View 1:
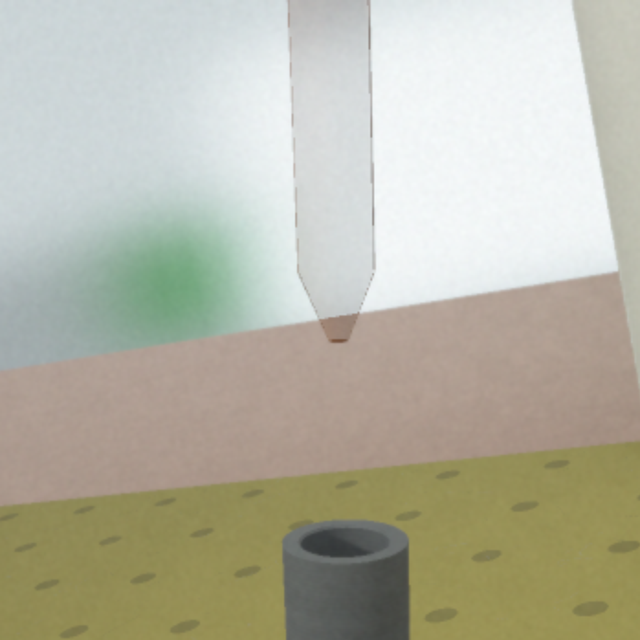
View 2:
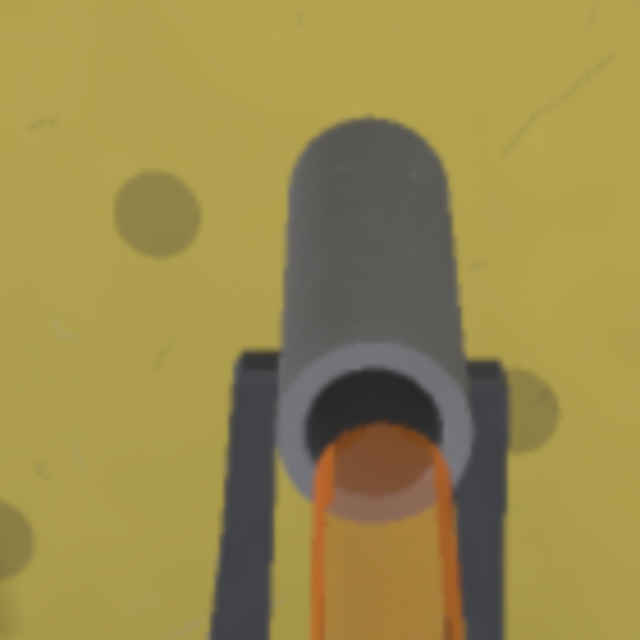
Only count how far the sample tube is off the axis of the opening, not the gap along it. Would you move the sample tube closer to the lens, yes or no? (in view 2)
No
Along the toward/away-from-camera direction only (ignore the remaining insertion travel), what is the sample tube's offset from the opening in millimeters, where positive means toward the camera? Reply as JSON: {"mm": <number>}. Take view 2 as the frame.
{"mm": 9}
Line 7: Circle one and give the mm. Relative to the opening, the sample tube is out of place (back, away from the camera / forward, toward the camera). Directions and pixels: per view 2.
Forward, toward the camera, 9 mm
